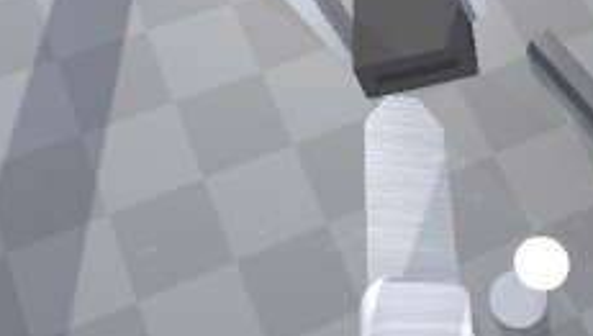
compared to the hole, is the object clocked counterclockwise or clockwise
clockwise
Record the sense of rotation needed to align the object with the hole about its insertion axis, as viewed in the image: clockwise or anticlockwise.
anticlockwise
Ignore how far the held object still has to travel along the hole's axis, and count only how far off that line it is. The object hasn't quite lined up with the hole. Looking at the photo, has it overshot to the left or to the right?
It has overshot to the left.
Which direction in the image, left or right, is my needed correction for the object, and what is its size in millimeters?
Right, 3.5 mm
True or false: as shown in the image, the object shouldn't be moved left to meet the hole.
True
